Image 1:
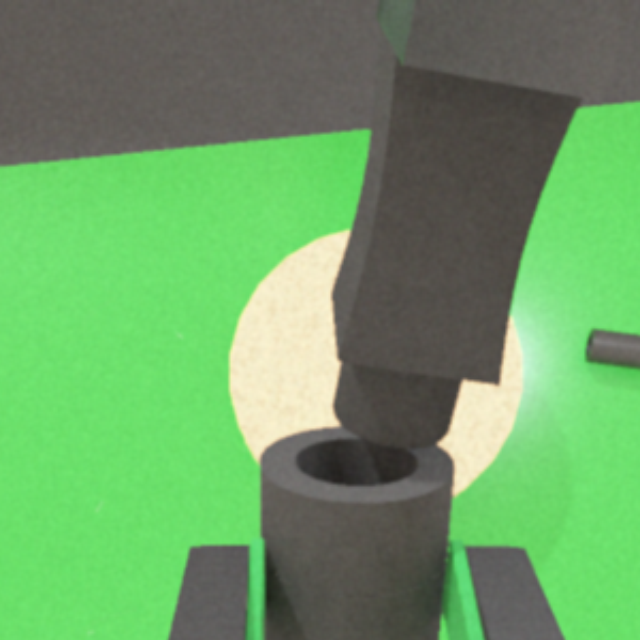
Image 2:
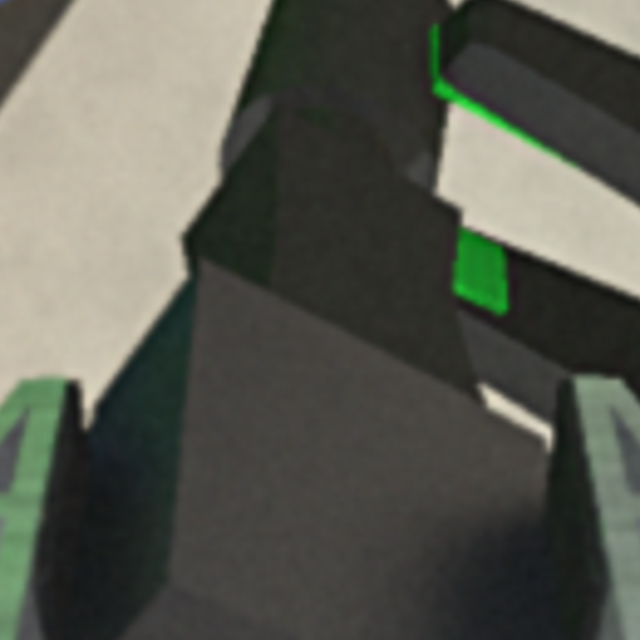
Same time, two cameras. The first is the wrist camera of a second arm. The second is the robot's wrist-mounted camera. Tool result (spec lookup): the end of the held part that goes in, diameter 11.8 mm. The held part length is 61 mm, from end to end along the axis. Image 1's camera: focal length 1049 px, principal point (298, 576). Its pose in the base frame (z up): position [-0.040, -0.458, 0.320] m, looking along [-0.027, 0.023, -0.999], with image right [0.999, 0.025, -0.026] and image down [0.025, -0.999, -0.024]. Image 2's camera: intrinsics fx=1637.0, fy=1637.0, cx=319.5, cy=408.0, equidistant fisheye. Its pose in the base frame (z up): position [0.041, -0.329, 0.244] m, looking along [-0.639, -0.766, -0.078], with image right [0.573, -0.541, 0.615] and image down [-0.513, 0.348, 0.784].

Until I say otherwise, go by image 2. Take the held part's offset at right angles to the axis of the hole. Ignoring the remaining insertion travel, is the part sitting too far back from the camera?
No.
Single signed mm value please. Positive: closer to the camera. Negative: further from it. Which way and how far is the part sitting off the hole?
3.8
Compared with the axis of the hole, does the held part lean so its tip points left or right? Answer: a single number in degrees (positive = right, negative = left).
-8
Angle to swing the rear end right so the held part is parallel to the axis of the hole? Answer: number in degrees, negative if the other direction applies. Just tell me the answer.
-8
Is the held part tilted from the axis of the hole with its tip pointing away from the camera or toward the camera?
Away
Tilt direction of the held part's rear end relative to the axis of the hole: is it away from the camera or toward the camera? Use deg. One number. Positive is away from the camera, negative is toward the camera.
-6
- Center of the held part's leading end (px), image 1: (389, 421)
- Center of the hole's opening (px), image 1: (356, 461)
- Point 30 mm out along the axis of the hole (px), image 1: (369, 129)
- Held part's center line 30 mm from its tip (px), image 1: (466, 92)
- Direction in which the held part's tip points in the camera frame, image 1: [-0.16, 0.82, 0.55]
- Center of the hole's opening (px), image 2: (326, 177)
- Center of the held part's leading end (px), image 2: (321, 164)
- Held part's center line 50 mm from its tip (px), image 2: (321, 608)
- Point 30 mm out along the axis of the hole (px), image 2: (264, 421)
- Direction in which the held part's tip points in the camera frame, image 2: [0.00, -0.65, 0.76]
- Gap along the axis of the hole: 3.4 mm
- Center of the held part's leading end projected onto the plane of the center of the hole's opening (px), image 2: (327, 141)
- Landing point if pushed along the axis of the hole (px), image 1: (388, 453)
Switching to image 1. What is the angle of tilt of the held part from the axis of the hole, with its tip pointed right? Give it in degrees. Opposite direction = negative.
-9
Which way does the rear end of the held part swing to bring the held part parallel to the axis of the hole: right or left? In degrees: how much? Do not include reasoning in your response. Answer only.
Left, 9 degrees
